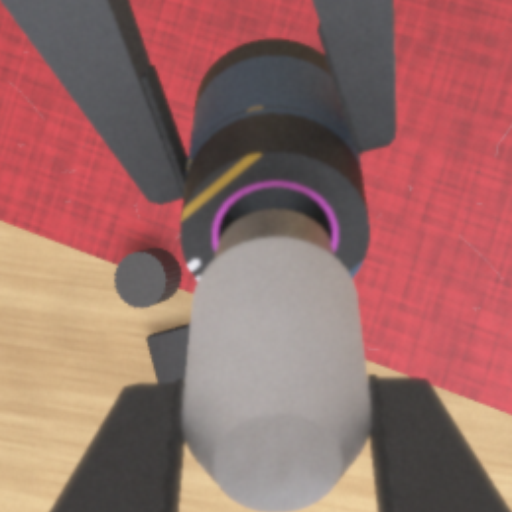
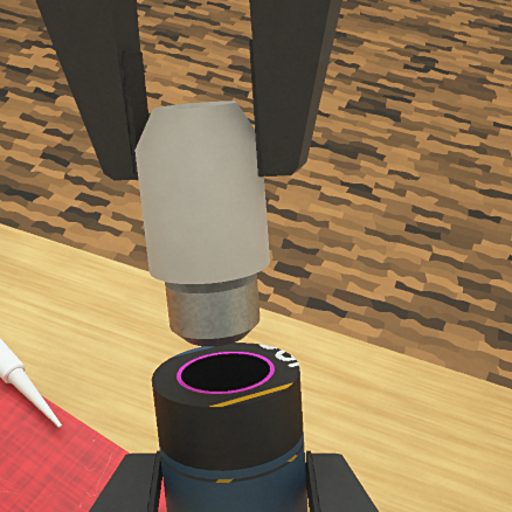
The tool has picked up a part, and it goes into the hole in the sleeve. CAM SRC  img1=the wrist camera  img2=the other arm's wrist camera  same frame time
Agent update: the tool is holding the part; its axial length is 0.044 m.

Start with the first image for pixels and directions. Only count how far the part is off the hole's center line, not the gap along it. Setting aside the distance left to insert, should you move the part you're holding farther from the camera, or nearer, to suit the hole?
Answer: Farther
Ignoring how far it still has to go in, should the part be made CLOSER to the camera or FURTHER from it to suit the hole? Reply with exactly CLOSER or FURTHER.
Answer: FURTHER
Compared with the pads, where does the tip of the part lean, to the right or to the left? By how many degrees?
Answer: 0 degrees
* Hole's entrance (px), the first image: x=275, y=235
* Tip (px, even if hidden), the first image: x=274, y=250
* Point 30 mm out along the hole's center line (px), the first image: x=276, y=359
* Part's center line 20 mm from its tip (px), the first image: x=275, y=334
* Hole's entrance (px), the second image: x=225, y=371
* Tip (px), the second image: x=216, y=334
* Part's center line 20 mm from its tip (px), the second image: x=206, y=234
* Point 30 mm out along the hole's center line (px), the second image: x=213, y=227
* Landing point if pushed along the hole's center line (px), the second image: x=220, y=379
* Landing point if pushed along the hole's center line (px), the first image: x=274, y=215
